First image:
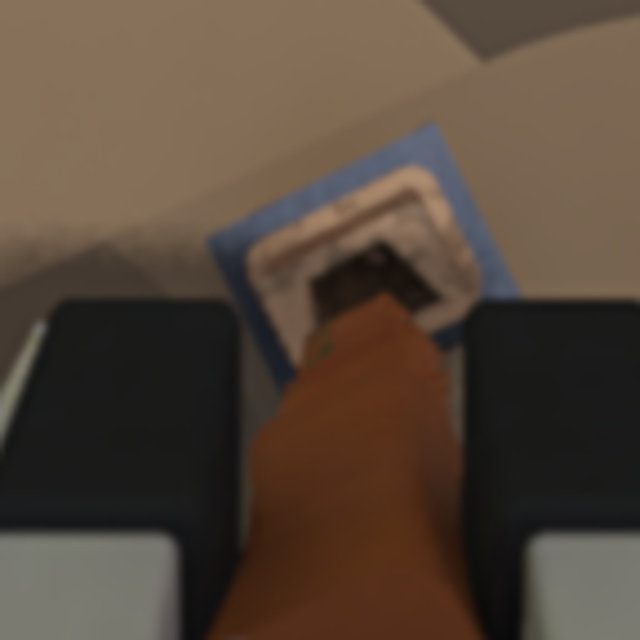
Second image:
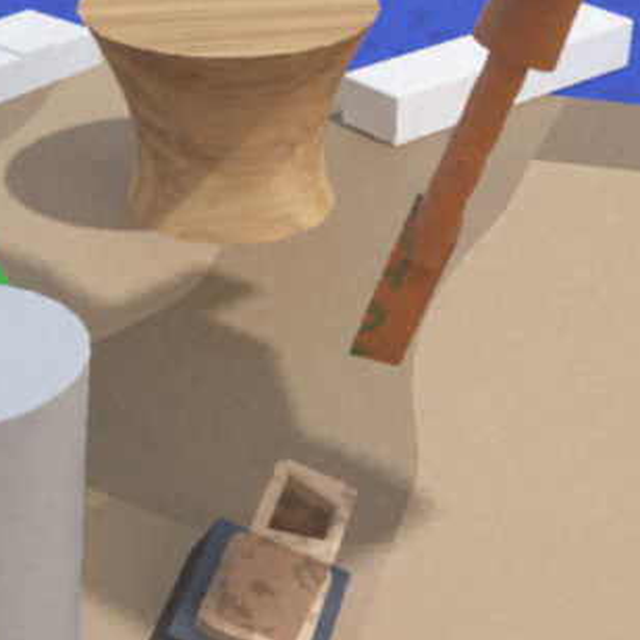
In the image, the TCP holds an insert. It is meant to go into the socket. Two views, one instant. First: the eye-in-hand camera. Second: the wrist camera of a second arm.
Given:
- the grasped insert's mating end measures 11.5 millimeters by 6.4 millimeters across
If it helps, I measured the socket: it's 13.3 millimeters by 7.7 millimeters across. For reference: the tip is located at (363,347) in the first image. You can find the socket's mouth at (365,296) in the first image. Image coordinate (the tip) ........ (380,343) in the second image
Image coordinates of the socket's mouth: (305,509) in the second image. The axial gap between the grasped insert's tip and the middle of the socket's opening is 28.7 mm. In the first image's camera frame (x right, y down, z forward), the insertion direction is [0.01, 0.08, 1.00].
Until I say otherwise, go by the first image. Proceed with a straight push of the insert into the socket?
Yes. It's lined up and straight, so guide it straight in.
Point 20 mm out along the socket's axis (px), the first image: (365,329)
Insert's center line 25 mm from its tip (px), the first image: (361,409)
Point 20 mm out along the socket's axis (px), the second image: (356,396)
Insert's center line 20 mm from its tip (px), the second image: (440,210)
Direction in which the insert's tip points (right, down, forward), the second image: [-0.32, 0.76, 0.57]
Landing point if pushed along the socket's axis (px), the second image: (305,508)
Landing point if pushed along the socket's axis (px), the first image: (363,296)
